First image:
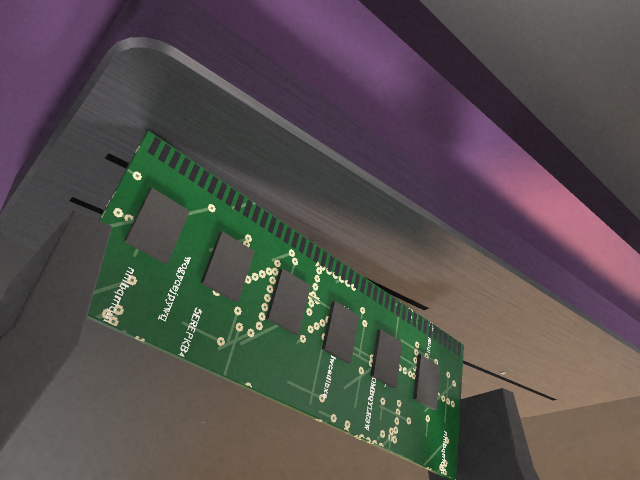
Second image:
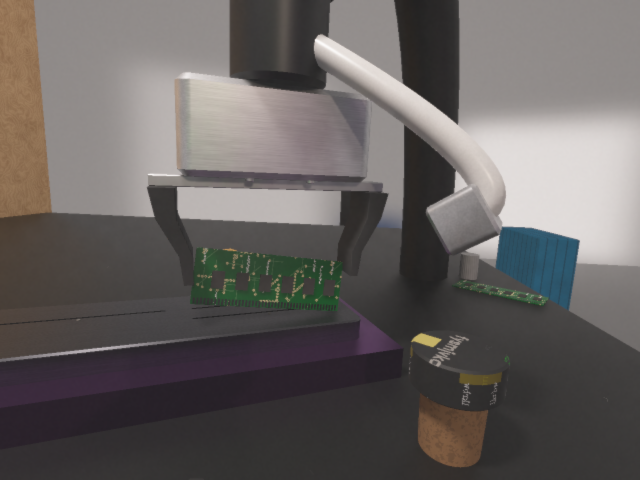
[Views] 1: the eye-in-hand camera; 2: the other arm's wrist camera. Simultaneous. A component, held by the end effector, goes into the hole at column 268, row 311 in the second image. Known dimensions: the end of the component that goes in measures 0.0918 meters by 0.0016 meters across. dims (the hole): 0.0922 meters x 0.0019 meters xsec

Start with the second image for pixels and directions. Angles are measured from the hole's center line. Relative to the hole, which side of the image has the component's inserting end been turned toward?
Left
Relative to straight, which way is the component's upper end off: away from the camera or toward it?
Its upper end is off away from the camera.
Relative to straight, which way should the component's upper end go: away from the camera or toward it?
Its upper end should go toward the camera.
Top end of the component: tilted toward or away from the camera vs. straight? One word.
away
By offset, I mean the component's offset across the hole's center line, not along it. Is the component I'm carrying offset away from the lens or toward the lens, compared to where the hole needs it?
It's offset toward the lens.
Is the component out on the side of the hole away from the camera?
No
